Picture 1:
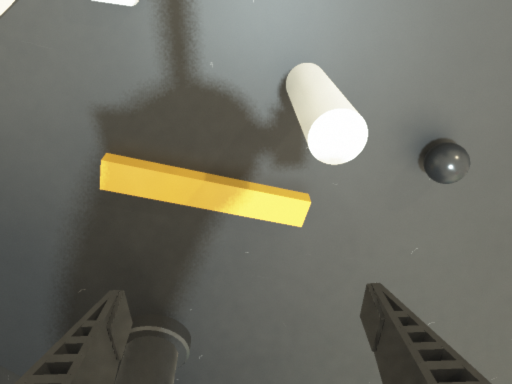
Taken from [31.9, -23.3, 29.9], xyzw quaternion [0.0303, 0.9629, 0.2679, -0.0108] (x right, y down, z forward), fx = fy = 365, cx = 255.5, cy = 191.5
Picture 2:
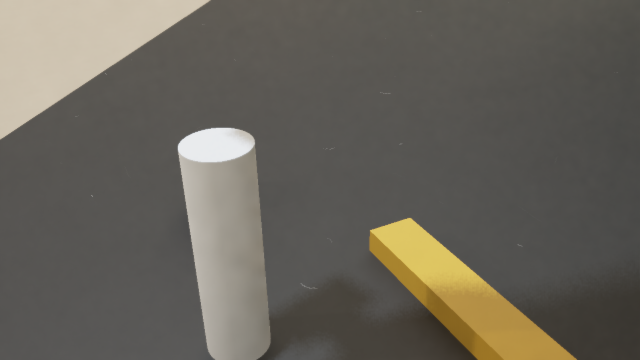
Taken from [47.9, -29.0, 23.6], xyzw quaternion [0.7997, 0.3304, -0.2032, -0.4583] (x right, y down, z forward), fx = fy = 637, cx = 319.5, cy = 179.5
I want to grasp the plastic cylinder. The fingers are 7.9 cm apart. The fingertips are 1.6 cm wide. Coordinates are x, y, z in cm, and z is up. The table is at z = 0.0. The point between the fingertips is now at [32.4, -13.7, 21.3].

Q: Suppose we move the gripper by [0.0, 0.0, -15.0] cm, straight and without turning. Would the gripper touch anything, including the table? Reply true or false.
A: true

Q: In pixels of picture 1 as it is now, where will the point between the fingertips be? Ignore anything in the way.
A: [243, 134]

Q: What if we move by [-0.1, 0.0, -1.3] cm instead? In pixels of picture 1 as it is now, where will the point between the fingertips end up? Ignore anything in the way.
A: [249, 276]

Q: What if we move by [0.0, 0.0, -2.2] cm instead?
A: [246, 259]

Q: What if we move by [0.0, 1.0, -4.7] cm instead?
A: [246, 239]

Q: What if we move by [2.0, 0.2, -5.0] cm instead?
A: [202, 224]
